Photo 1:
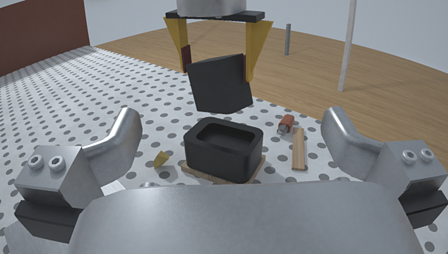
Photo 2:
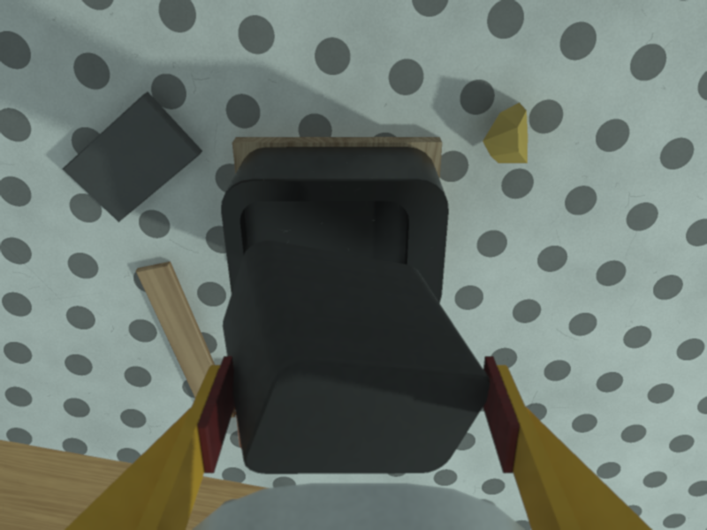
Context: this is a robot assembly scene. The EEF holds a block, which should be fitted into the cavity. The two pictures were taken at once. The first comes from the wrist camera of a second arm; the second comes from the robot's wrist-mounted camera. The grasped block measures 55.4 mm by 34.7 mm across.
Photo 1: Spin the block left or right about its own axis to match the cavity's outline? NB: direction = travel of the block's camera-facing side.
right

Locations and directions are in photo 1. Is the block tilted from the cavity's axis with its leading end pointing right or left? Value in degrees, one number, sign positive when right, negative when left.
12

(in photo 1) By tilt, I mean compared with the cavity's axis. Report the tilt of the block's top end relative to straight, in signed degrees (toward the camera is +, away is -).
-13°

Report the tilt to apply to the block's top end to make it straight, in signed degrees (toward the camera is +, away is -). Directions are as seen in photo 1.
+13°

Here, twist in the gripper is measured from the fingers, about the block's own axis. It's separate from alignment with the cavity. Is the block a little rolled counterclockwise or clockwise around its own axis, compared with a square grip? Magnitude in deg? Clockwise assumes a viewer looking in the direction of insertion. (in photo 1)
clockwise, 22°
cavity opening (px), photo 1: (225, 135)
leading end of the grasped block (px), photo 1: (224, 107)
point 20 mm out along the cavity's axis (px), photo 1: (225, 119)
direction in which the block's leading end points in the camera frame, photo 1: [0.21, 0.93, 0.31]
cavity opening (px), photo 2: (325, 250)
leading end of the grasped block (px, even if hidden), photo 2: (324, 301)
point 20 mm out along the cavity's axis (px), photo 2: (322, 278)
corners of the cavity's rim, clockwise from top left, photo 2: (237, 201), (410, 201), (405, 295), (247, 295)
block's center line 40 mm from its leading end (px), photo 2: (363, 399)
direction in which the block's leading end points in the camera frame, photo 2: [-0.28, -0.55, 0.79]
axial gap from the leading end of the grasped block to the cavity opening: 33.8 mm
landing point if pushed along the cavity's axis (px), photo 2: (328, 249)
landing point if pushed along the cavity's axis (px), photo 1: (224, 135)

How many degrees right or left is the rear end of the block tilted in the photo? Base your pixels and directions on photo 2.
17° right.

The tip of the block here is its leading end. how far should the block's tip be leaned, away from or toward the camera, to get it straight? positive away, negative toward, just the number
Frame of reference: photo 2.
+4°

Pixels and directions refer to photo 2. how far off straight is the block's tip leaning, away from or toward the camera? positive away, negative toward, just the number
-4°
